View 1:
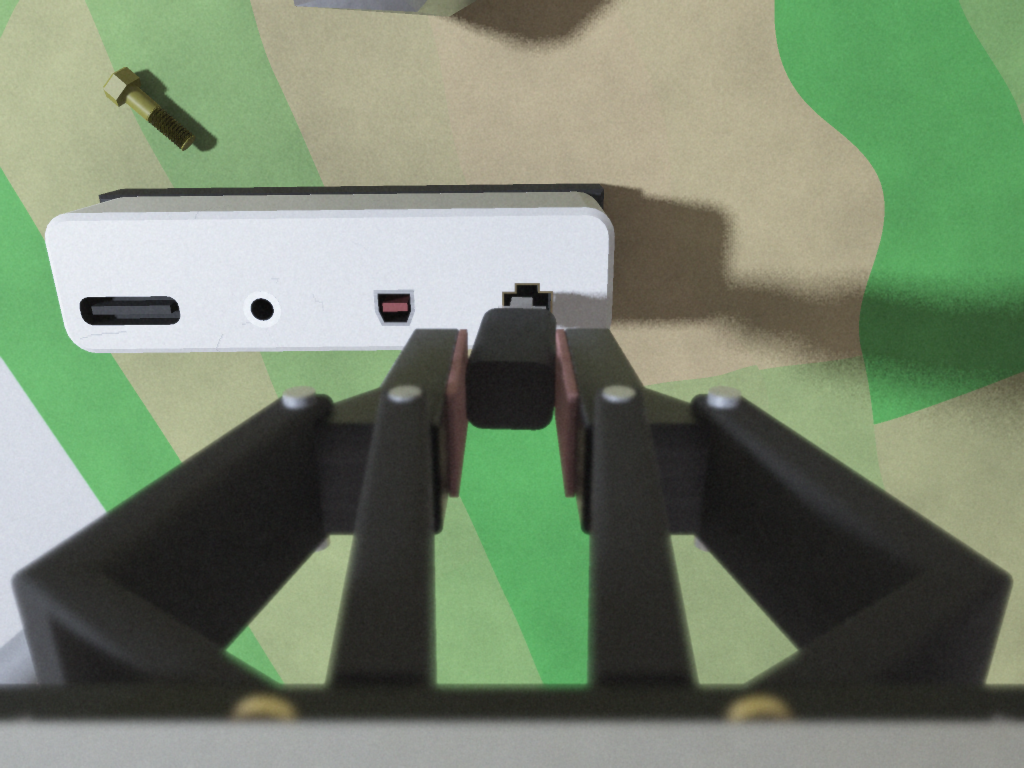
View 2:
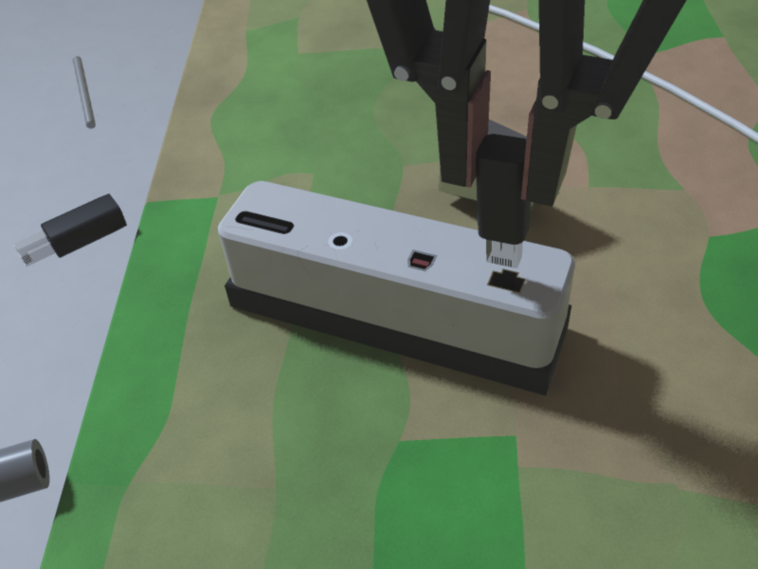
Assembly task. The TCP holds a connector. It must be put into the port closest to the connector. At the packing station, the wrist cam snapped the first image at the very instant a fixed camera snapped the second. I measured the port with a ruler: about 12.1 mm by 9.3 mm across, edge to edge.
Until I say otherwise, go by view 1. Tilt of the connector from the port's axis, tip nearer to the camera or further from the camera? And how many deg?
0°
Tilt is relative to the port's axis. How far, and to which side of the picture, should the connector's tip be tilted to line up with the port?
3° to the left
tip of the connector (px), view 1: [522, 318]
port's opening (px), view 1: [527, 306]
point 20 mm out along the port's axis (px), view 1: [528, 329]
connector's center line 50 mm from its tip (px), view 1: [509, 393]
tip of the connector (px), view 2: [504, 259]
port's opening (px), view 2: [506, 281]
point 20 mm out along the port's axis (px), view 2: [509, 244]
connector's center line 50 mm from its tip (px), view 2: [503, 150]
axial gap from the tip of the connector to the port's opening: 12 mm
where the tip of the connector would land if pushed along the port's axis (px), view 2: [502, 280]
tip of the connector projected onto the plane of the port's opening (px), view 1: [521, 306]
